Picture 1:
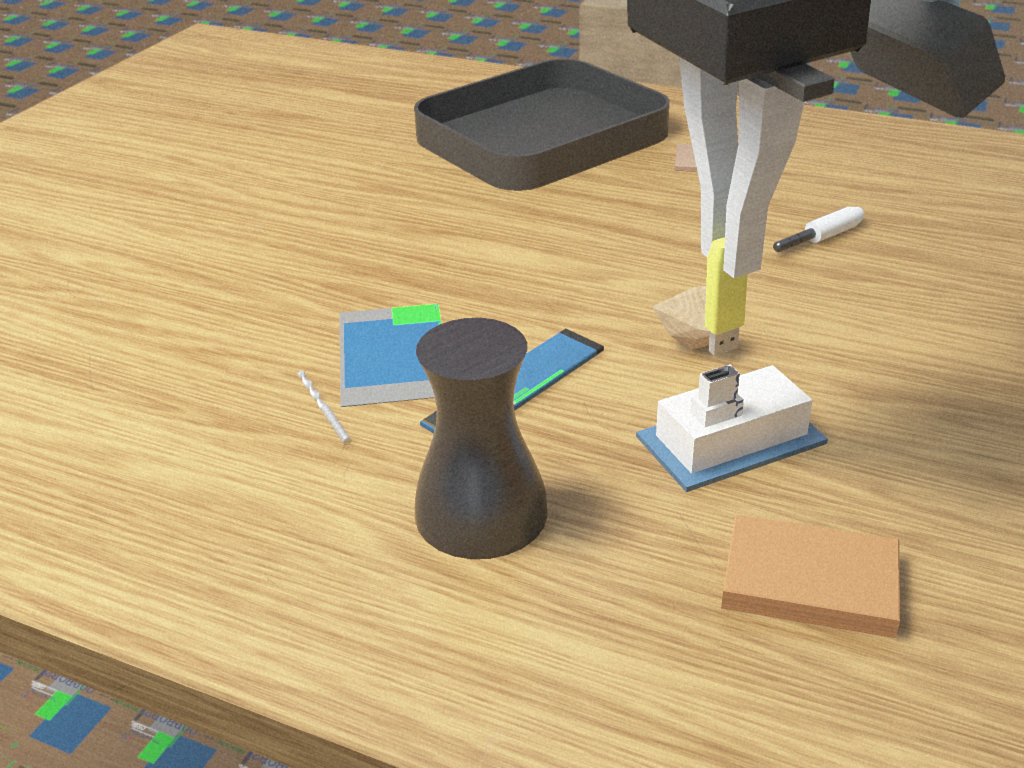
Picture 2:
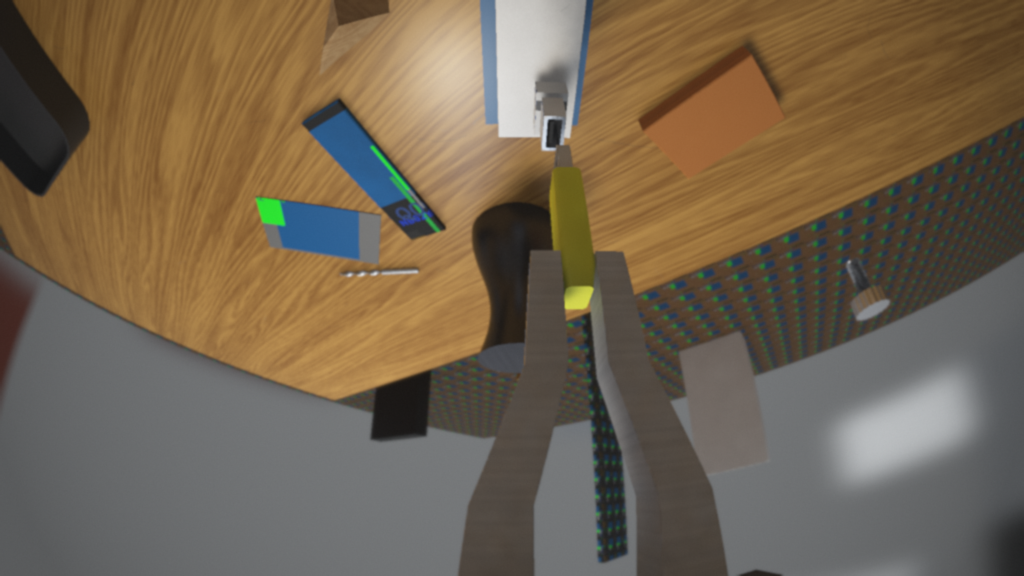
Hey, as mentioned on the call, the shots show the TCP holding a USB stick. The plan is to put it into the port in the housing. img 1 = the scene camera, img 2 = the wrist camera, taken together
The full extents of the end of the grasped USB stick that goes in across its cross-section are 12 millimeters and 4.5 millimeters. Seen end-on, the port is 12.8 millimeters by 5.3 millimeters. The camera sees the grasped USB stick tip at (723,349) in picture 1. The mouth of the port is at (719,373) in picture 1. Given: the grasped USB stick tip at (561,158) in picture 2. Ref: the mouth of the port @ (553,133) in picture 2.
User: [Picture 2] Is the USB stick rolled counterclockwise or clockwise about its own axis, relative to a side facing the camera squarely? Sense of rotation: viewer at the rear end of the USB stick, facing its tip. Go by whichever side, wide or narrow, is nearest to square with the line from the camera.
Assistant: Clockwise
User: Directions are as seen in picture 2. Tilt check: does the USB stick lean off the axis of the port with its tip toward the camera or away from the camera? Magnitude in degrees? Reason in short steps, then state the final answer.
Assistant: If it were straight, the USB stick would be seen about 40° from end-on
It's seen about 42° from end-on
Its rear end leans 42 - 40 = 2° away from the camera, so its tip points toward the camera
Answer: Toward, 2°
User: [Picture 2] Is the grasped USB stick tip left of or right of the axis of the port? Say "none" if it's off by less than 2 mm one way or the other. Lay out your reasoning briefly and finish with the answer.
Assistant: Tip at (561,158), port at (553,133)
Gap along the axis ≈ 13.5 mm
Pushed straight in, it lands at (557,134)
Its miss has a component of 3.6 px right
Scale that way ≈ 2.82 px/mm
Offset = 3.6 / 2.82 = 1.3 mm
Answer: none
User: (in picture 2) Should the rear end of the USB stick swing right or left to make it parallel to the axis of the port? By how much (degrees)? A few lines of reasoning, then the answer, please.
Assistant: Tip at (561,158)
50 mm back along its center line: (576,291)
If it were straight, that would be at (578,287)
The difference has a component of 2.8 px left
At about 3.96 px/mm, that's 2.8 / 3.96 = 0.7 mm
Its rear end leans asin(0.7 / 50) = 1° that way, so its tip points right
Answer: Right, 1°
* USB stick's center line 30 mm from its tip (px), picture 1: (726,288)
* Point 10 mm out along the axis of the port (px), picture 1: (721,354)
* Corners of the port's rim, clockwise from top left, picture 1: (703,374), (729,366), (736,372), (710,380)
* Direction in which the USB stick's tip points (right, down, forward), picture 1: [0.07, 0.80, 0.59]
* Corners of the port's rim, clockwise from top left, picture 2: (547,118), (562,119), (559,148), (545,147)
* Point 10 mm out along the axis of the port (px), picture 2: (556,150)
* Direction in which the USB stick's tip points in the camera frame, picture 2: [0.00, -0.87, 0.49]
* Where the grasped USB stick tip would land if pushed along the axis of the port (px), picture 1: (720,375)
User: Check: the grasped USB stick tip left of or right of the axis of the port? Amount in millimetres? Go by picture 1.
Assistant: Right, 0.5 mm
